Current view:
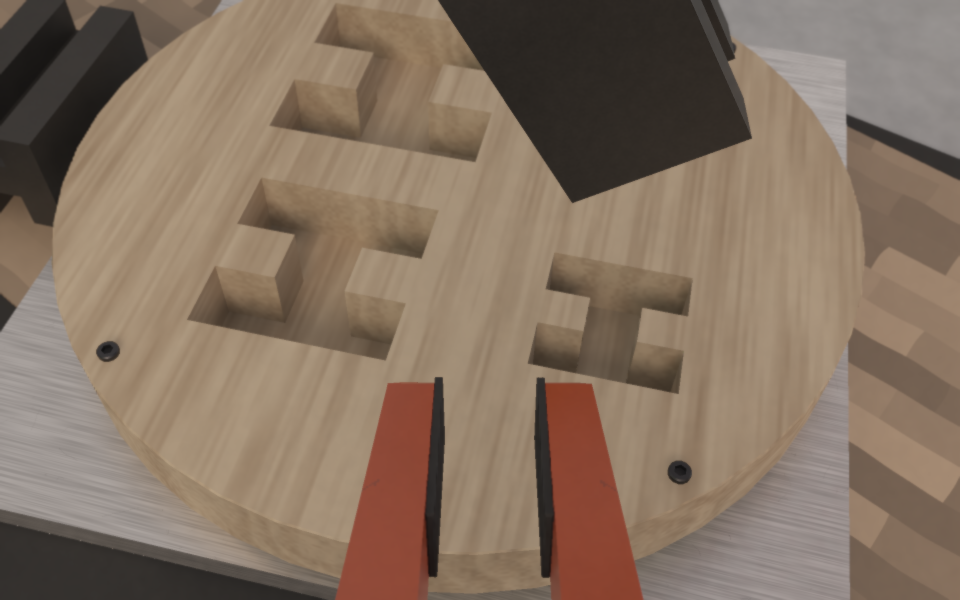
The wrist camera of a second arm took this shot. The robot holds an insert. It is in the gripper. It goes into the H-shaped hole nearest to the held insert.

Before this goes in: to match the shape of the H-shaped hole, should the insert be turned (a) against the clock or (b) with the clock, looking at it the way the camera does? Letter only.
b
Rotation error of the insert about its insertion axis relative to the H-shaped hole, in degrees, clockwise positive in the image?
-10.9
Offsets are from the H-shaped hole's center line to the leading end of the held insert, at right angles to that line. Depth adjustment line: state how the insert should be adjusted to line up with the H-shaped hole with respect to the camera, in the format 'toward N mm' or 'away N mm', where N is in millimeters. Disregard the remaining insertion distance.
toward 1 mm
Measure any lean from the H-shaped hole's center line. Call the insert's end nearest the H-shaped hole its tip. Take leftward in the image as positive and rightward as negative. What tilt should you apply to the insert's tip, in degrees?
30.5°
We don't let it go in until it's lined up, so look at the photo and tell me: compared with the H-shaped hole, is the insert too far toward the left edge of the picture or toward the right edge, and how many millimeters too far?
Toward the left edge, 1 mm
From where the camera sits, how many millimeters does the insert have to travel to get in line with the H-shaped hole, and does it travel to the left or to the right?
1 mm, to the right
